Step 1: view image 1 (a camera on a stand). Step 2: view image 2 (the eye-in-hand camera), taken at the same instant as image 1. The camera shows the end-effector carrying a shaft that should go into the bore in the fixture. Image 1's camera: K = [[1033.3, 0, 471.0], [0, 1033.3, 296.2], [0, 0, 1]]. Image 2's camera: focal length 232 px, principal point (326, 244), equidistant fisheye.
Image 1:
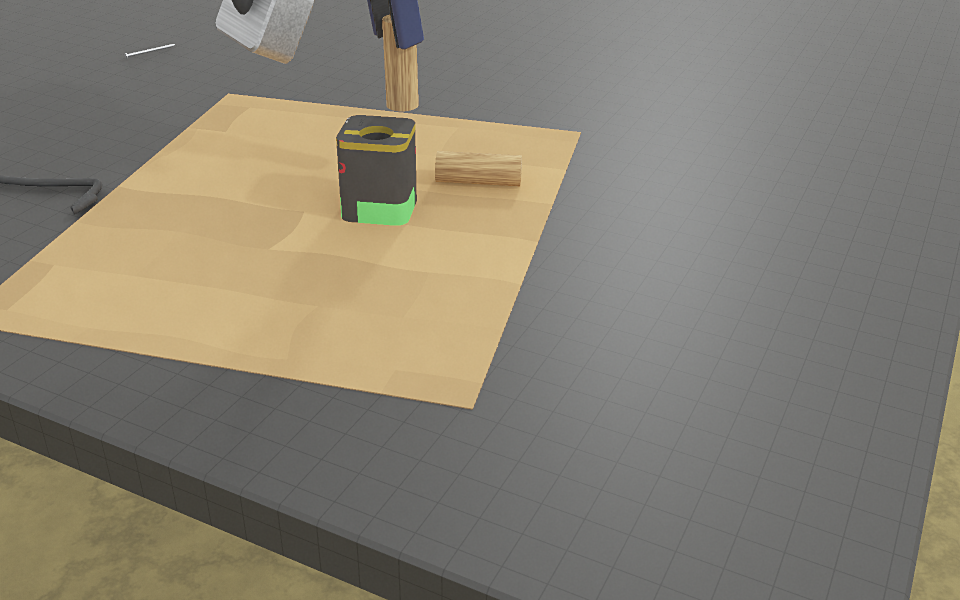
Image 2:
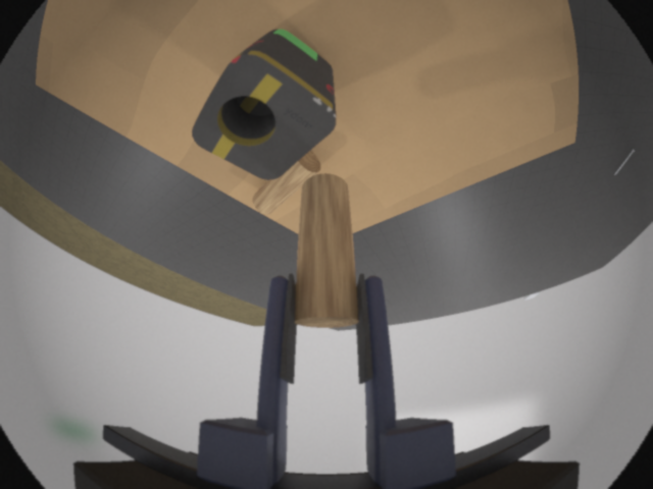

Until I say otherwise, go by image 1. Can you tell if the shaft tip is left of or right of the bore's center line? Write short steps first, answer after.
Tip at (402, 105), bore at (376, 132)
Gap along the axis ≈ 0.3 mm
Pushed straight in, it lands at (402, 105)
Its miss has a component of 27.2 px right
Scale that way ≈ 1.73 px/mm
Offset = 27.2 / 1.73 = 15.7 mm
=> right

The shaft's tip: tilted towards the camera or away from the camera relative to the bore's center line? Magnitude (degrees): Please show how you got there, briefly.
If it were straight, the shaft would be seen about 68° from end-on
It's seen about 68° from end-on
Its tail end leans 68 - 68 = 0°
=> 0 degrees

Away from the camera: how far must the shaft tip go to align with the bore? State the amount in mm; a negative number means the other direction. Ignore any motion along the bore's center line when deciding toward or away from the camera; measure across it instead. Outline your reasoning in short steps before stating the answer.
Image 1: tip at (402, 105), bore at (376, 132)
Image 2: tip at (325, 190), bore at (245, 122)
Let g be the gap along the axis, d the offset away from image 1's camera, and s the offset to the right in image 1
s ≈ 15.8 mm
In image 1 it looks 15.8 mm out along the axis: 0.91 g + 0.4 d - 0.01 s = 15.8
In image 2 it looks 39.6 mm across the axis (right is positive): 1.0 d + 0.06 s = 39.6
Solving: g = 0.5 mm, d = 38.7 mm
=> -38.7
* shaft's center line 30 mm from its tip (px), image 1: (400, 56)
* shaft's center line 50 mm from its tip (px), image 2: (326, 315)
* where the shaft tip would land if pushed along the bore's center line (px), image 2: (325, 189)

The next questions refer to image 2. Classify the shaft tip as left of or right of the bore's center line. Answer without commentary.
right

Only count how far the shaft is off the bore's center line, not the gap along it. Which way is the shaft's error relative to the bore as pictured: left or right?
Right

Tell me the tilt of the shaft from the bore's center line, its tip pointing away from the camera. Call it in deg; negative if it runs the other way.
+1
